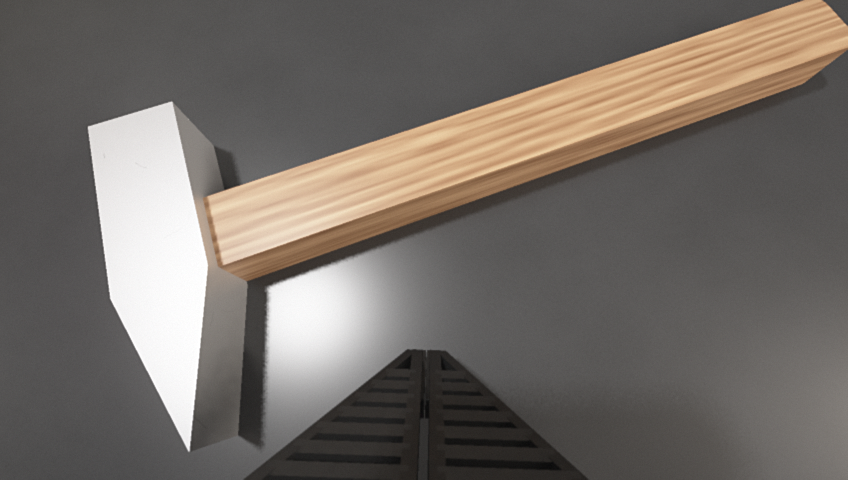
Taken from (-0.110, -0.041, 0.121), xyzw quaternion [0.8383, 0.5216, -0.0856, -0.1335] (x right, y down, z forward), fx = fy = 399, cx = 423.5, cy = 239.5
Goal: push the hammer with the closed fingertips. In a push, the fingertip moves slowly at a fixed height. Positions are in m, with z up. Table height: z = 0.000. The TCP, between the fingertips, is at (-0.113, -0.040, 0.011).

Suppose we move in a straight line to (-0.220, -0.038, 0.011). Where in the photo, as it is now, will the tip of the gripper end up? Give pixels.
(293, 64)

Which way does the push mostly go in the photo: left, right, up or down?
up

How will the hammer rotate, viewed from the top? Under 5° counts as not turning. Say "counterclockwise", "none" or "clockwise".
counterclockwise

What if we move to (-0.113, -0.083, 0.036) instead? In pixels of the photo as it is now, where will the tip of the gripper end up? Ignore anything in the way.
(224, 457)

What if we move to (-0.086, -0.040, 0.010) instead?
(475, 463)

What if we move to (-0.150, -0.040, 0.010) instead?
(368, 242)
